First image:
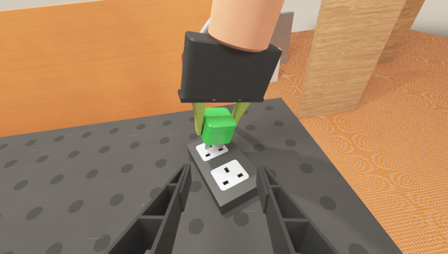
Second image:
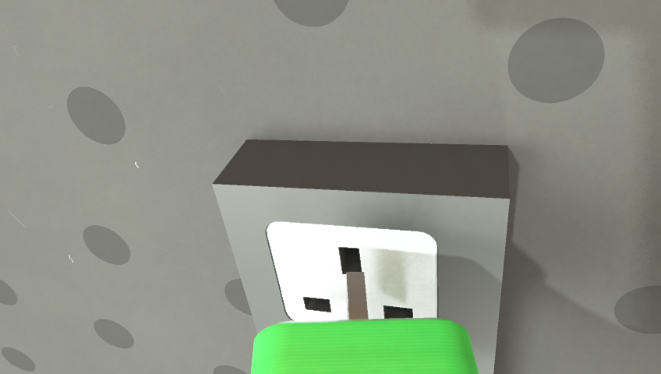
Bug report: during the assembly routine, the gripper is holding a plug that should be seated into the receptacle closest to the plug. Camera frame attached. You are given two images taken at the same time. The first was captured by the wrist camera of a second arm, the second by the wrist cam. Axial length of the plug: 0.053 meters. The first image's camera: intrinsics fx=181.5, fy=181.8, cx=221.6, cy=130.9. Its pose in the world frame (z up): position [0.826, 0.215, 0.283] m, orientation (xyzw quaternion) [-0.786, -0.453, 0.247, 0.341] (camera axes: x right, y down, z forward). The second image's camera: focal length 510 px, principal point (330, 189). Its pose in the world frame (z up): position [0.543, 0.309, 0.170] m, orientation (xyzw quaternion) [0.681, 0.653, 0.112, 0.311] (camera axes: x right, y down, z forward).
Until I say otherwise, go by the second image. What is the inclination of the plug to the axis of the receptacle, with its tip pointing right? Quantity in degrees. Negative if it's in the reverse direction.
-17
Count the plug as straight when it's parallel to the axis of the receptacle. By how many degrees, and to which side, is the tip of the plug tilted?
17° to the left
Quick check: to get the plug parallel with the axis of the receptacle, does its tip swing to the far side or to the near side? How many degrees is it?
Far side, 3°
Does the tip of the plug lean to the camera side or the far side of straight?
It leans to the camera side, by 3°.
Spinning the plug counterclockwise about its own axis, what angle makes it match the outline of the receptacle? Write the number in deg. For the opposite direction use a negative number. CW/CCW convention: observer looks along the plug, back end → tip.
8
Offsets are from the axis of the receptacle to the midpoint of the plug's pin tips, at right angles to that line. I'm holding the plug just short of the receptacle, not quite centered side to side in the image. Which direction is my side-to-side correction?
Leftward.
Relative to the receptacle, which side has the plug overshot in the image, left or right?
Right
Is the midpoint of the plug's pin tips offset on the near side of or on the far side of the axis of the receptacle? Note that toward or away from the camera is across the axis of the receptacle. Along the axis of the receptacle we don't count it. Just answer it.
Near side
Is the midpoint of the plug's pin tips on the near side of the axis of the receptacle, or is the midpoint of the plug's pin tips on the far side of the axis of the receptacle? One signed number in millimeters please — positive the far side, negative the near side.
-2.6
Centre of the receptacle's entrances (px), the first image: (211, 148)
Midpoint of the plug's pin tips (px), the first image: (211, 143)
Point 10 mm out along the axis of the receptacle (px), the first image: (210, 143)
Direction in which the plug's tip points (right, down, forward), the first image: [-0.22, 0.75, 0.63]
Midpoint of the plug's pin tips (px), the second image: (353, 301)
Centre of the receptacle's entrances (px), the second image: (353, 283)
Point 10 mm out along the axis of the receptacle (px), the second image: (344, 313)
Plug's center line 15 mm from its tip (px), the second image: (357, 358)
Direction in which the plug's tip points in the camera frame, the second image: [-0.02, -0.67, 0.74]
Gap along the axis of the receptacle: 7.7 mm
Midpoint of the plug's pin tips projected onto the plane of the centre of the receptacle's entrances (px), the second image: (360, 278)
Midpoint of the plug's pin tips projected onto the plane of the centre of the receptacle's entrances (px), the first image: (212, 147)
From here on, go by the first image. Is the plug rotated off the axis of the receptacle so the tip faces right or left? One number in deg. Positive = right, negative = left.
-17
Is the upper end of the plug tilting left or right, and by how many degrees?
Right, 17 degrees
